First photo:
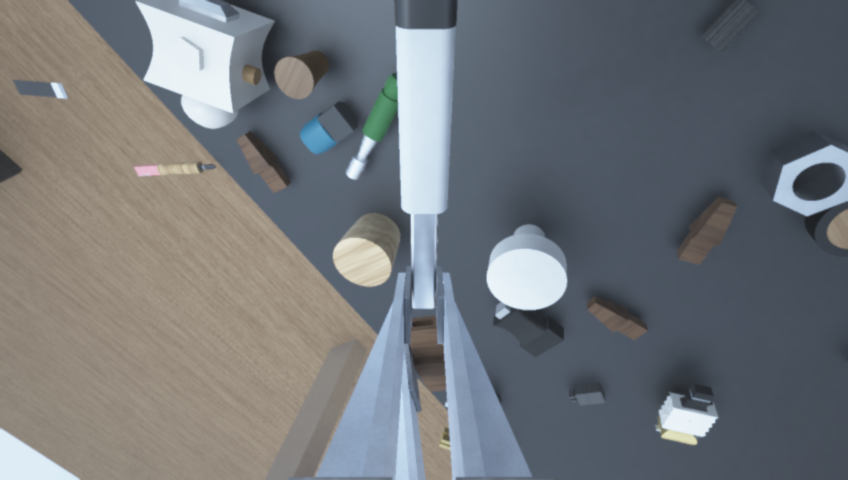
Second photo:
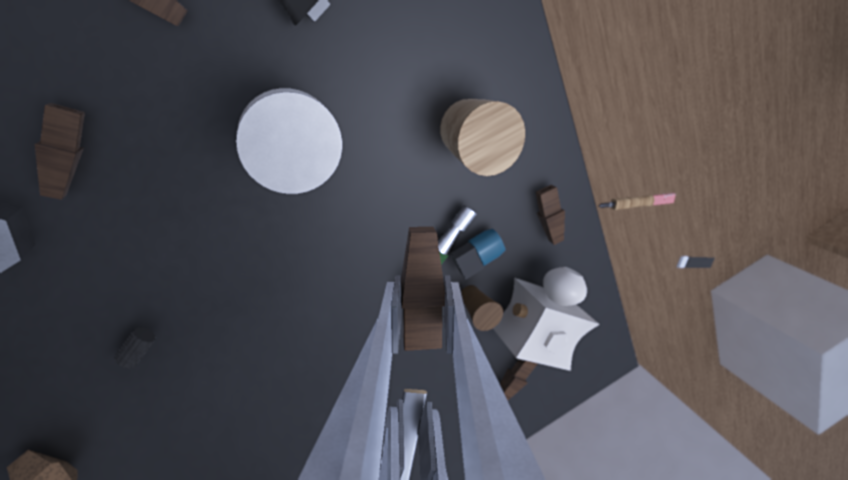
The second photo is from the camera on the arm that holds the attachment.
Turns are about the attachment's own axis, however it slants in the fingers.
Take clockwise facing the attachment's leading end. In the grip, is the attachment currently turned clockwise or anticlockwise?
Clockwise
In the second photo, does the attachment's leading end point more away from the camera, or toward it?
Away
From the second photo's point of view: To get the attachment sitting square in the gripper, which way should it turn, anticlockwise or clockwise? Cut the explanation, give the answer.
Clockwise
